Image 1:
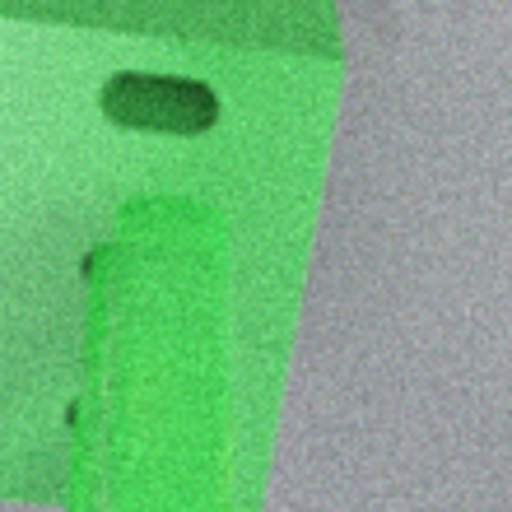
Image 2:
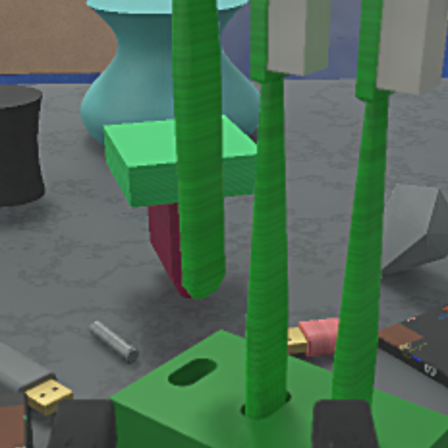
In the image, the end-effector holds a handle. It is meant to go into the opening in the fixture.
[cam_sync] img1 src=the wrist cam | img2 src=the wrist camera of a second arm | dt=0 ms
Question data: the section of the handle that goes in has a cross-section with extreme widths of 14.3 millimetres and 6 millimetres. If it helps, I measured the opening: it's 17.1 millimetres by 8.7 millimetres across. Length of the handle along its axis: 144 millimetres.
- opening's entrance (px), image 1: [159, 104]
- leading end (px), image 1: [171, 207]
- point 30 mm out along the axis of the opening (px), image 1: [155, 200]
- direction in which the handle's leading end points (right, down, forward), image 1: [0.00, -0.59, 0.81]
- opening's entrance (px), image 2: [192, 371]
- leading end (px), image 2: [205, 293]
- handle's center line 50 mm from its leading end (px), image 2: [198, 100]
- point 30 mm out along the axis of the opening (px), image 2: [189, 274]
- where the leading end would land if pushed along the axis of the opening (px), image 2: [206, 372]
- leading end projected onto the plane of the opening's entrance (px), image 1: [173, 128]
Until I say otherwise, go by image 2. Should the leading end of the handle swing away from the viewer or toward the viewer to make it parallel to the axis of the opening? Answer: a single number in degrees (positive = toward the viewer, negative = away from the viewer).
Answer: -1
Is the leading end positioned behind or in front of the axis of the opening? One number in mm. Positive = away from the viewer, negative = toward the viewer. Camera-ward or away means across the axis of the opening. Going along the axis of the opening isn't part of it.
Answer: -0.4
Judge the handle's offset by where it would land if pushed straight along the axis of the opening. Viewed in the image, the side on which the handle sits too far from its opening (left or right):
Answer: Right
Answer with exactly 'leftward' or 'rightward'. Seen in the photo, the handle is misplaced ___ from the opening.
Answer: rightward
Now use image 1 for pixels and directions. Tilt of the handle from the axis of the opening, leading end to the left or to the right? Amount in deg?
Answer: 0°
